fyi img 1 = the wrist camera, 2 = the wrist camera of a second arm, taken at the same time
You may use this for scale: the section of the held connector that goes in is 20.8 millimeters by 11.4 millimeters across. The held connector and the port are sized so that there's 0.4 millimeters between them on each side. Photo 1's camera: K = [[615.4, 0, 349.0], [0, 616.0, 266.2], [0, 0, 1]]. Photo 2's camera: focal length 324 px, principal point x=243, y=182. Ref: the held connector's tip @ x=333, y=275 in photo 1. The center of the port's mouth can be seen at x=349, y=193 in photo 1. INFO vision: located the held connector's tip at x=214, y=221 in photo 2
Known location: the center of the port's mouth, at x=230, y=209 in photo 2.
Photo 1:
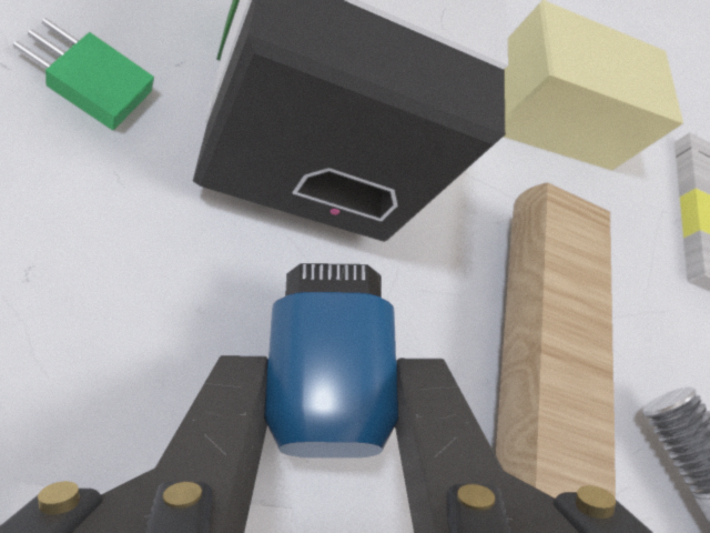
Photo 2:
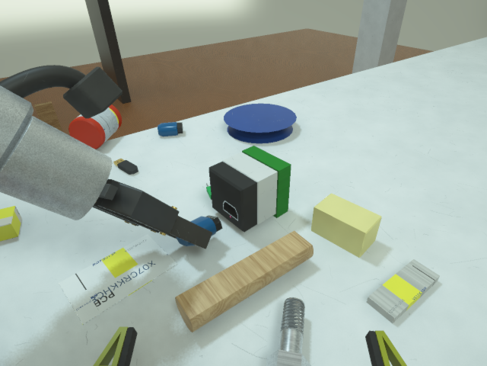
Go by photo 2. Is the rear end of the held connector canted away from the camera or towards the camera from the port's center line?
Towards

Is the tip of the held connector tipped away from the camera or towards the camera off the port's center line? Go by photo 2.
Away

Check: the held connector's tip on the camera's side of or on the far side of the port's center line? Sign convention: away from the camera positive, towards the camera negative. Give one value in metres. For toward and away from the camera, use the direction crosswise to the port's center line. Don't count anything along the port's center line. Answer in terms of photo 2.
0.0027

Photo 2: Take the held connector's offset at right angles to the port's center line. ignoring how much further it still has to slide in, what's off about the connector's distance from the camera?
it's too far

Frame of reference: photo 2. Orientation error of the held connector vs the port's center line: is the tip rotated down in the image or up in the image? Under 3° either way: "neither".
neither

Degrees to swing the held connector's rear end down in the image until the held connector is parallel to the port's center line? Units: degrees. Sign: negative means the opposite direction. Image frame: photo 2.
1

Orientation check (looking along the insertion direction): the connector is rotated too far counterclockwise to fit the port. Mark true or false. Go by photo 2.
True
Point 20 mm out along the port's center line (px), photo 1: x=340, y=272
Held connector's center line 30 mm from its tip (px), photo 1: x=331, y=409
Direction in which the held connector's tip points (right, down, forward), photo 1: [0.00, -0.87, 0.49]
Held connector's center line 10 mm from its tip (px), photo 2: x=206, y=225
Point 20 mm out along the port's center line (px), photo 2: x=213, y=218
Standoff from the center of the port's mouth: 0.0194 m
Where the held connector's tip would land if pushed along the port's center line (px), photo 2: x=230, y=212
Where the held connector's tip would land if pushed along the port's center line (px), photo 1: x=342, y=201

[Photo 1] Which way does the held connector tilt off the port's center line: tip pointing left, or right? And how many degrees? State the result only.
Left, 5°

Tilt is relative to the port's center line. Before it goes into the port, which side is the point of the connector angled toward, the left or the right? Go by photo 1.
It's angled toward the left.
